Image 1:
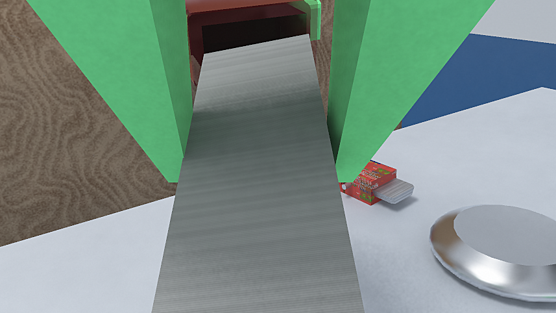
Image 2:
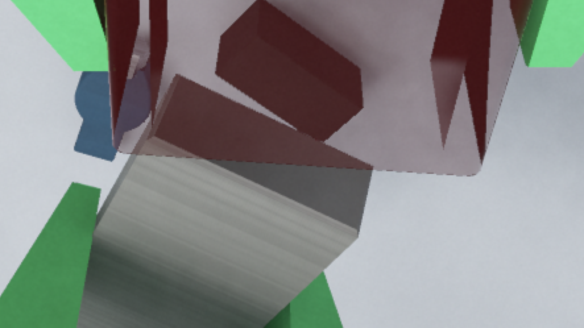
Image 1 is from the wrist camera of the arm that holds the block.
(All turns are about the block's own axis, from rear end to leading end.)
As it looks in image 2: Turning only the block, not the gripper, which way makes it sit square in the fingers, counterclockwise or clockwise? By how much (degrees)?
counterclockwise, 11.4 degrees
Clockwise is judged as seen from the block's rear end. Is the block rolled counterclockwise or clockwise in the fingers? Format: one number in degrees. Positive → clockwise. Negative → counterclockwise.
-11.4
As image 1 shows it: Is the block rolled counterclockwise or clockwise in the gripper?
counterclockwise
